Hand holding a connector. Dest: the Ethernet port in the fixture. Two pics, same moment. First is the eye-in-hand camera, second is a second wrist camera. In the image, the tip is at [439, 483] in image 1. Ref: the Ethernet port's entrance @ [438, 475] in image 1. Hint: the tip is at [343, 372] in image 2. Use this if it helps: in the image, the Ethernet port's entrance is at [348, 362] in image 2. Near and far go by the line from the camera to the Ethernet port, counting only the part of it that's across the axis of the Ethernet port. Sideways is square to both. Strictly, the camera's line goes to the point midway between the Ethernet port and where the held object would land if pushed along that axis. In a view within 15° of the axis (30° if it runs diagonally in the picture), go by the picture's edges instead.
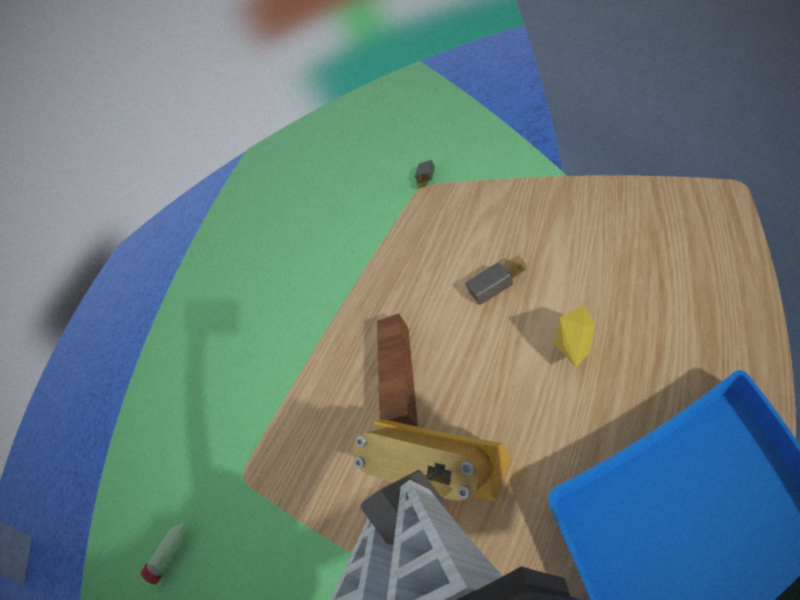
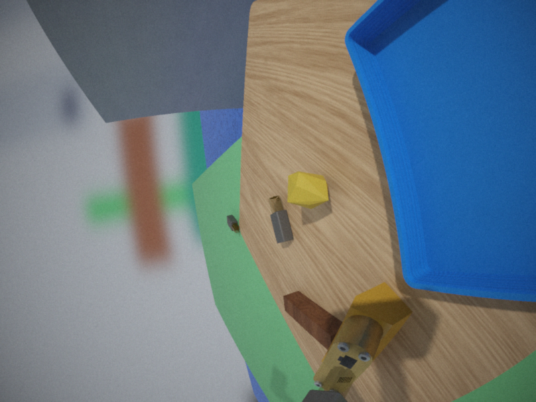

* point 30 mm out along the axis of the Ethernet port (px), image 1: [403, 495]
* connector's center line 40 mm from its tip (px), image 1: [390, 514]
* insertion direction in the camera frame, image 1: [0.53, 0.12, 0.84]
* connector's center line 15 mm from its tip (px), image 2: [329, 397]
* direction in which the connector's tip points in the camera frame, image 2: [0.57, -0.36, 0.74]
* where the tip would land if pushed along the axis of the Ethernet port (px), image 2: [350, 358]
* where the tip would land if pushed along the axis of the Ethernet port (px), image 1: [448, 477]

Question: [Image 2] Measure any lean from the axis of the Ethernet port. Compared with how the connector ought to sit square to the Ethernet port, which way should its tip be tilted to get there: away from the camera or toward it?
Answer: Toward it

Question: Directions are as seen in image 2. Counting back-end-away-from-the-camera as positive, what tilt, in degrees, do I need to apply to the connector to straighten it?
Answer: 2.6 degrees

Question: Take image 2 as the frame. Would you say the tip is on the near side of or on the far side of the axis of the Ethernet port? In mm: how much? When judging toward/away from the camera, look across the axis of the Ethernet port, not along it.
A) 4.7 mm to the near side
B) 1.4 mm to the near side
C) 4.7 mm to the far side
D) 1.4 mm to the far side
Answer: A

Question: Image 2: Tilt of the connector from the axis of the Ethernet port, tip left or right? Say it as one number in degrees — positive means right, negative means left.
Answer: 1.0

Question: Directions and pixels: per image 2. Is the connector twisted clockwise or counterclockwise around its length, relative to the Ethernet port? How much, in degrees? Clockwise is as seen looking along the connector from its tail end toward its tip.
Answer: clockwise, 41.7°

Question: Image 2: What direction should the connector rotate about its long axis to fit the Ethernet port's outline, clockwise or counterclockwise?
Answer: counterclockwise
